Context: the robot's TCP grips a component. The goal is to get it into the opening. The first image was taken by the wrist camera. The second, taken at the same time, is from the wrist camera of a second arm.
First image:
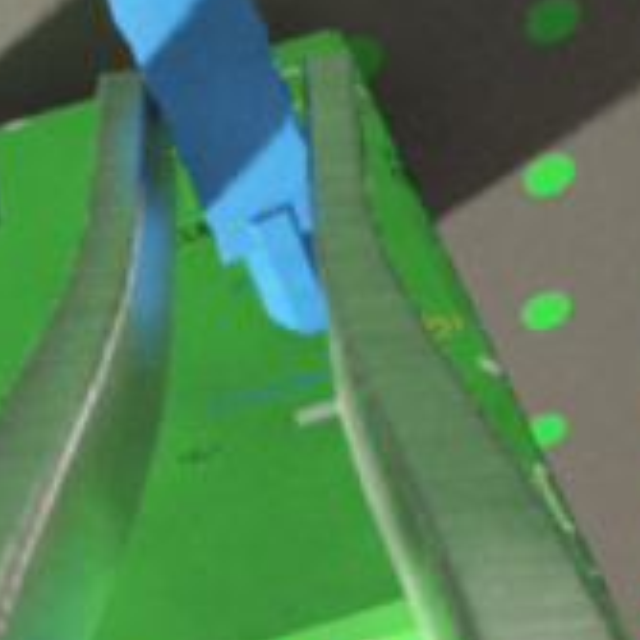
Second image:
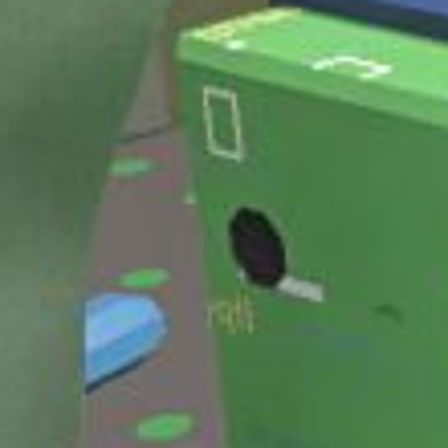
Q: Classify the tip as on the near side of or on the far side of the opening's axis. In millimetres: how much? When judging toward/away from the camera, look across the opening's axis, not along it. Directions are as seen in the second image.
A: 5.0 mm to the near side

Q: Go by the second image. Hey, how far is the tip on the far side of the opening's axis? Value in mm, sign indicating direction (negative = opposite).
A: -5.0

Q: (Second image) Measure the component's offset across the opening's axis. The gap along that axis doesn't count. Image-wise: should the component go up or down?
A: Up

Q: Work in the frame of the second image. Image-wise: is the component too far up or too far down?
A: Too far down

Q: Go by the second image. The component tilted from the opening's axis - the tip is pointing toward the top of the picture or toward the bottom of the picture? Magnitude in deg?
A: 5° up

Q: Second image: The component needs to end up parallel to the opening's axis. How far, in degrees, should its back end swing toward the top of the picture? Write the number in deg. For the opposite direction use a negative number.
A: 5
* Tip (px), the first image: [311, 311]
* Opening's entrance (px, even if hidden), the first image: [399, 413]
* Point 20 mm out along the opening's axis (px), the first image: [366, 257]
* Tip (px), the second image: [145, 318]
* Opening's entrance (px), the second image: [257, 248]
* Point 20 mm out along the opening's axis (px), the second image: [63, 321]
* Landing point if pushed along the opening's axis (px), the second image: [295, 260]
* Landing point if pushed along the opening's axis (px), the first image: [340, 431]

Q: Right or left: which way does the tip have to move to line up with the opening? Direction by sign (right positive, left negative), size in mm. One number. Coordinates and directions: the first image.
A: 5.5

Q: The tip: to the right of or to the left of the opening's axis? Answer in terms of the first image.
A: Left
